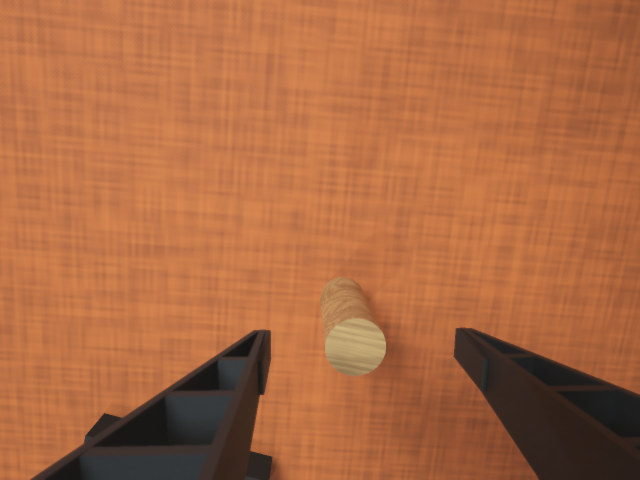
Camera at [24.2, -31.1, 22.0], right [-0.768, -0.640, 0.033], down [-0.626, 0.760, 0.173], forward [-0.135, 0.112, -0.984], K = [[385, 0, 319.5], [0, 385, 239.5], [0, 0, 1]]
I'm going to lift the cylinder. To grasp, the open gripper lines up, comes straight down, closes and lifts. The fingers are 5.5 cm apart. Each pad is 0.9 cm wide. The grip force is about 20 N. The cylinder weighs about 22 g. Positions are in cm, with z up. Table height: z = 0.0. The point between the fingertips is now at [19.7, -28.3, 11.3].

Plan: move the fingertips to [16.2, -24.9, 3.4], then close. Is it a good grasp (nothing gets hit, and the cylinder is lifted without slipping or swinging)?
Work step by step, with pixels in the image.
Open fingertips: [298, 365] and [402, 364]
Their height above the table: 3.4 cm
Way in: clear.
Between the pads: nothing. They close 0.7 cm to the side of it.
Answer: No
